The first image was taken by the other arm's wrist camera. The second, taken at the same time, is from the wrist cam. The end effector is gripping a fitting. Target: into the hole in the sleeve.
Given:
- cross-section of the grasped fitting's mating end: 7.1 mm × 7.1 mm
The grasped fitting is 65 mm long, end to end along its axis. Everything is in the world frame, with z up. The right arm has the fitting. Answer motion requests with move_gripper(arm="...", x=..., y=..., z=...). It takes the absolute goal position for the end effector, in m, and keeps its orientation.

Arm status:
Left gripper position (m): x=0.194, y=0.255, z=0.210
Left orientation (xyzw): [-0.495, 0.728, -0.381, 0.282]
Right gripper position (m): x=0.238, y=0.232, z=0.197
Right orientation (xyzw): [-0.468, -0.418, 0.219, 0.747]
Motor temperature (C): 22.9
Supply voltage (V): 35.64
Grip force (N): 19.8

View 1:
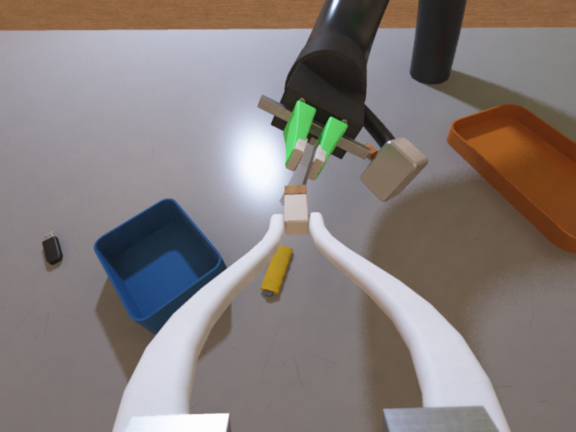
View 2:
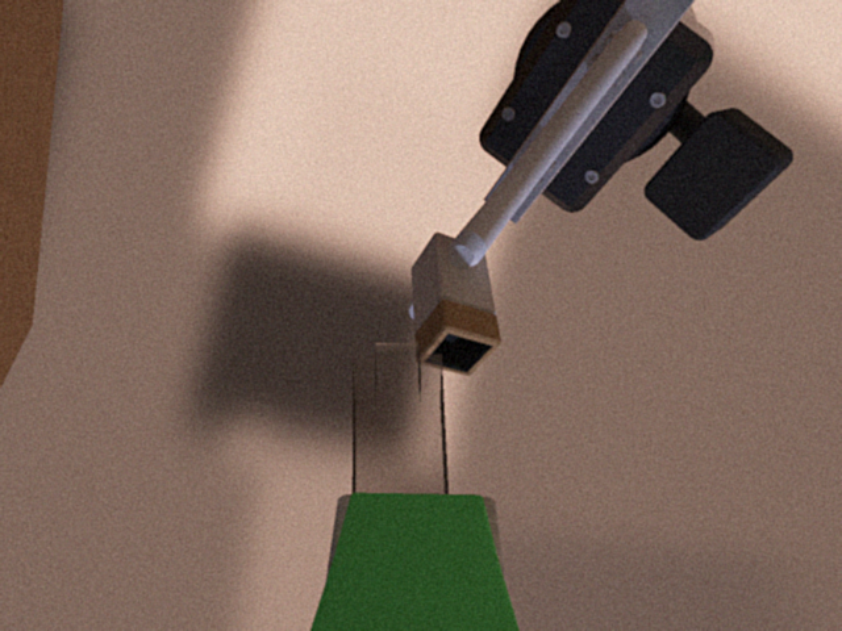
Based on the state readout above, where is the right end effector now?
x=0.238, y=0.232, z=0.197
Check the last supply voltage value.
35.64 V
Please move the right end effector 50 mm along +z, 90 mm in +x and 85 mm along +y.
move_gripper(arm="right", x=0.328, y=0.317, z=0.247)
